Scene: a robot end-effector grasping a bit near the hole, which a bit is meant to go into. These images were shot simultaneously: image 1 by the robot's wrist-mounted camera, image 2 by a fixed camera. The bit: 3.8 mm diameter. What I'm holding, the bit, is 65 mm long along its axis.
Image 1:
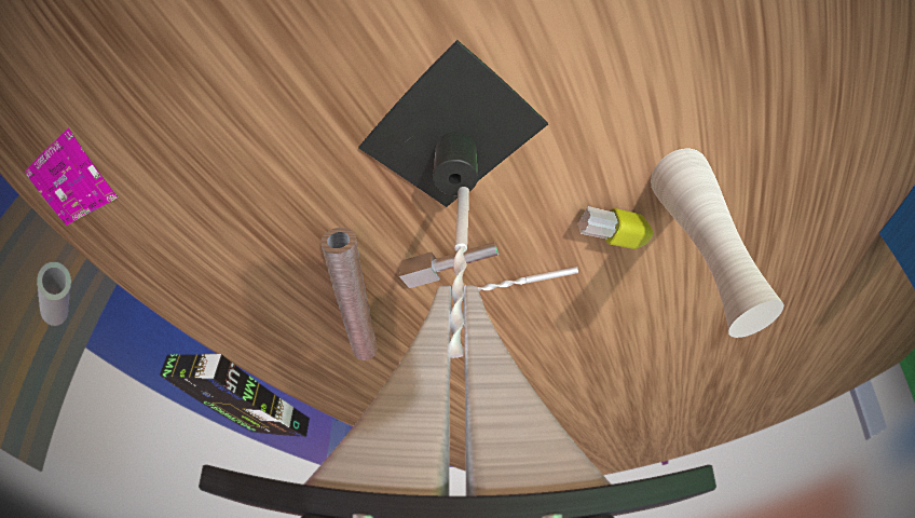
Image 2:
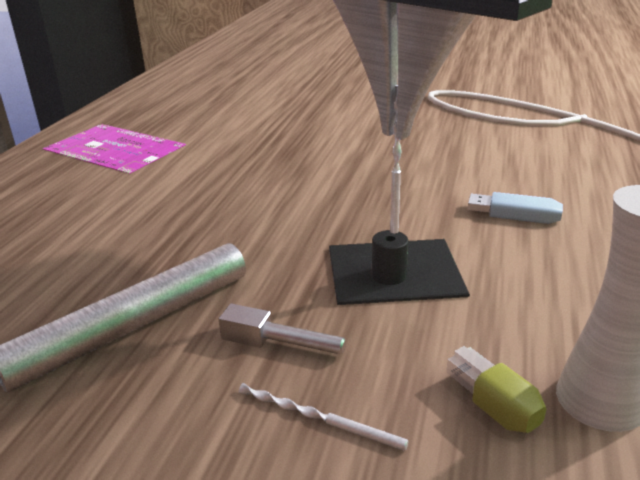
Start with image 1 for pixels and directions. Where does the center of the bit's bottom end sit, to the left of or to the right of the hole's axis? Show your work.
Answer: Leading end at [463, 190], hole at [455, 178]
Gap along the axis ≈ 5.1 mm
Pushed straight in, it lands at [463, 181]
Its miss has a component of 8.5 px to the right
Scale that way ≈ 2.77 px/mm
Offset = 8.5 / 2.77 = 3.1 mm
So: right
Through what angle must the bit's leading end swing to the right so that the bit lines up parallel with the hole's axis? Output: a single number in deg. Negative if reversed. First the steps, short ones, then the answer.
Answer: Leading end at [463, 190]
50 mm back along its center line: [458, 305]
If it were straight, that would be at [464, 308]
The difference has a component of 6.0 px to the left
At about 3.8 px/mm, that's 6.0 / 3.8 = 1.6 mm
Its tail end leans asin(1.6 / 50) = 2° that way, so its leading end points to the right
So: -2
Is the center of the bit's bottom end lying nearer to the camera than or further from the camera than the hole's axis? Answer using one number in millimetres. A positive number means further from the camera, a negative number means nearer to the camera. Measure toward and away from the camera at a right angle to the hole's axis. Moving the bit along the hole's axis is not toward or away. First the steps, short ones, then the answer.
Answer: Image 1: leading end at [463, 190], hole at [455, 178]
Image 2: leading end at [394, 232], hole at [390, 238]
Let g be the gap along the axis, d the offset away from image 1's camera, and s the offset to the right in image 1
s ≈ 3.1 mm
In image 1 it looks 4.0 mm out along the axis: 0.6 g + 0.8 d - 0.01 s = 4.0
In image 2 it looks 2.9 mm out along the axis: 0.86 g - 0.41 d - 0.31 s = 2.9
Solving: g = 5.1 mm, d = 1.2 mm
So: 1.2
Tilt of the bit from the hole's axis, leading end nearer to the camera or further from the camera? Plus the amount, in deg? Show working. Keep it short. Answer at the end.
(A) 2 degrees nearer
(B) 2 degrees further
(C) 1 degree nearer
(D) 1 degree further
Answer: Leading end at [463, 190]
50 mm back along its center line: [458, 305]
If it were straight, that would be at [464, 308]
The difference has a component of 3.6 px nearer to the camera
At about 2.16 px/mm, that's 3.6 / 2.16 = 1.7 mm
Its tail end leans asin(1.7 / 50) = 2° that way, so its leading end points further from the camera
So: B
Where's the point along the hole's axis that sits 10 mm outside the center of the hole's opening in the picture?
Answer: [454, 196]
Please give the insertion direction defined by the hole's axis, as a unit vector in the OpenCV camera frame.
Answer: [0.01, -0.75, 0.66]
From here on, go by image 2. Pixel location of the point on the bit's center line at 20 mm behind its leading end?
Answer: [395, 190]
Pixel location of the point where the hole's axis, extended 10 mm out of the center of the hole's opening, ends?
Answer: [390, 219]
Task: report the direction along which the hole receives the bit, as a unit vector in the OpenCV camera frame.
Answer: [0.03, 0.86, 0.51]
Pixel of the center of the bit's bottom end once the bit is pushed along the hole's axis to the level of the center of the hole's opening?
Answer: [393, 241]
